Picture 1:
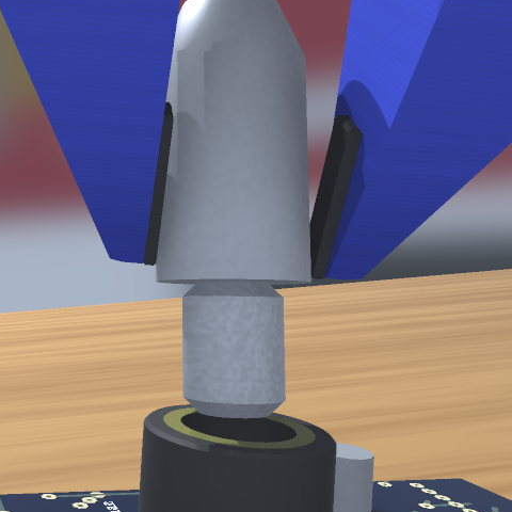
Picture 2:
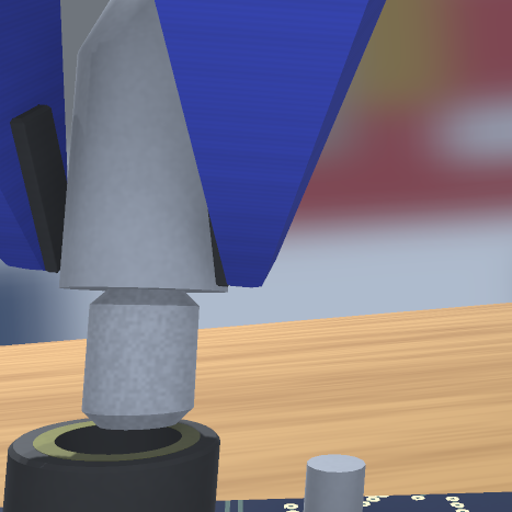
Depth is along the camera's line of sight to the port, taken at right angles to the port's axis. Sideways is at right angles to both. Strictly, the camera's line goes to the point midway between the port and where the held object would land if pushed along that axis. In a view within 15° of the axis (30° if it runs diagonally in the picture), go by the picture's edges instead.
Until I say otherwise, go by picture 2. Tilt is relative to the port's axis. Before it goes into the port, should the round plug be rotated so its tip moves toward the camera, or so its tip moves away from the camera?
It should be rotated so its tip moves away from the camera.
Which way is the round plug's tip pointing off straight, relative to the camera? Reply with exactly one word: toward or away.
toward
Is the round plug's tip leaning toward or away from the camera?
It's leaning toward the camera.
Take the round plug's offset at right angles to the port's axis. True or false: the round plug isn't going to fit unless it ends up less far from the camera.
True
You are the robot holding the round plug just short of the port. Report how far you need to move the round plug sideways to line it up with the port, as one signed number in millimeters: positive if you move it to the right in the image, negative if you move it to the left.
-1.6 mm
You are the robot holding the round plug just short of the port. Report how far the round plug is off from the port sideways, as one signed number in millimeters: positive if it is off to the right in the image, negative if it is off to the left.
+1.6 mm
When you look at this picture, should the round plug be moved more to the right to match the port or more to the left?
left
